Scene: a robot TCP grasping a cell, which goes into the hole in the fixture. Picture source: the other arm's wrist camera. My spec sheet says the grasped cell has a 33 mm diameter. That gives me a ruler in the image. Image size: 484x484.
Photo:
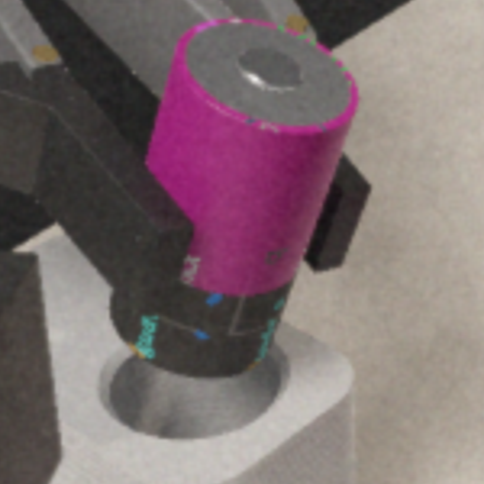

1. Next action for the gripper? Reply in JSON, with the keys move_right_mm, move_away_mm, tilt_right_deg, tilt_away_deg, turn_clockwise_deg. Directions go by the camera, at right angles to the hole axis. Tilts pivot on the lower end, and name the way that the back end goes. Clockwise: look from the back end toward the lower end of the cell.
{"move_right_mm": -0.7, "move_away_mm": 0.1, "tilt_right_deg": -17, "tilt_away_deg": 8, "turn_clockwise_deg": 0}
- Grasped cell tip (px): [191, 320]
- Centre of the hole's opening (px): [194, 376]
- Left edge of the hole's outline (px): [107, 386]
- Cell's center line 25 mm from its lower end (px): [221, 226]
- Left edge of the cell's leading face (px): [108, 311]
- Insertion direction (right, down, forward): [-0.02, 0.80, 0.61]
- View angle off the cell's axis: 48°
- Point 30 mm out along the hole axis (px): [180, 256]
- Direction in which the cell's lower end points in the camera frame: [-0.33, 0.71, 0.62]
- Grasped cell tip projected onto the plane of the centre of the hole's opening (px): [198, 376]
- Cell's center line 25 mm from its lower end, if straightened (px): [180, 215]
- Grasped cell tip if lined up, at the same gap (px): [188, 320]
